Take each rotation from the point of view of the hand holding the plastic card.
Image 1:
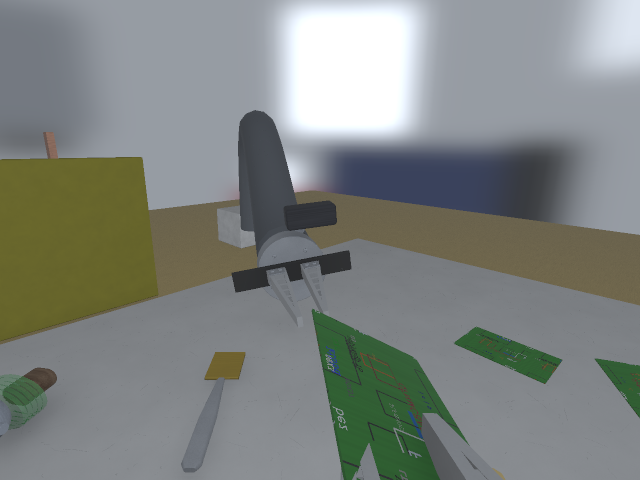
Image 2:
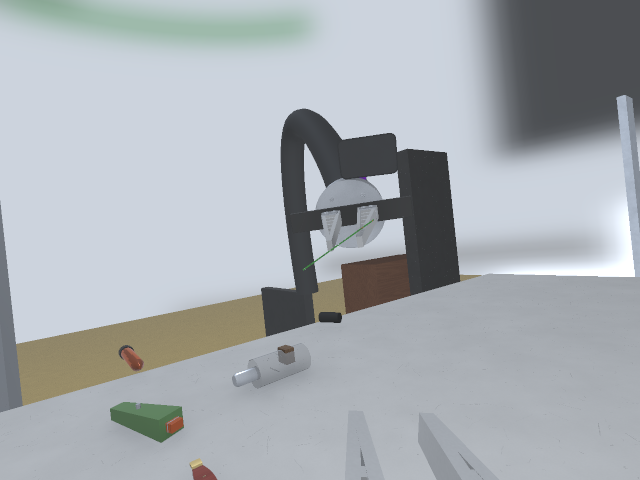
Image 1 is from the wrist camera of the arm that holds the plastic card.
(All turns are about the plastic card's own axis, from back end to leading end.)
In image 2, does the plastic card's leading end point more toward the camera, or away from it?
toward
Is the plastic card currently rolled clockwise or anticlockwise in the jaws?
clockwise
